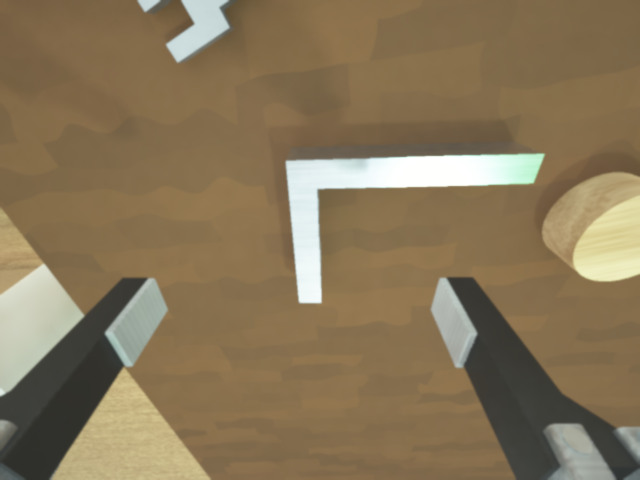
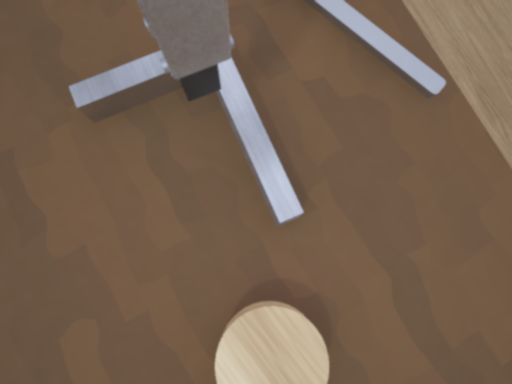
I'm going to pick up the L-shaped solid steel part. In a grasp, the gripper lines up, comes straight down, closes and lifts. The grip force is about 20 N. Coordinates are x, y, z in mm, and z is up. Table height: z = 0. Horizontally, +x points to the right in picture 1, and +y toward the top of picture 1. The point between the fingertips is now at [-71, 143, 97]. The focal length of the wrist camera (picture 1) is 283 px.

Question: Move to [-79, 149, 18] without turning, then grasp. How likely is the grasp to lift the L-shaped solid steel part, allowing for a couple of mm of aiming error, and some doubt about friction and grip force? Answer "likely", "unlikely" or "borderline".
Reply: borderline

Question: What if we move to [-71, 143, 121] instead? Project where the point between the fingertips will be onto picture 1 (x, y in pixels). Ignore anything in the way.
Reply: [291, 350]

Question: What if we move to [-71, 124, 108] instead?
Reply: [297, 353]

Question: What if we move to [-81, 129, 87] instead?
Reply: [277, 302]

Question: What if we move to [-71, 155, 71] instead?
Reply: [301, 230]
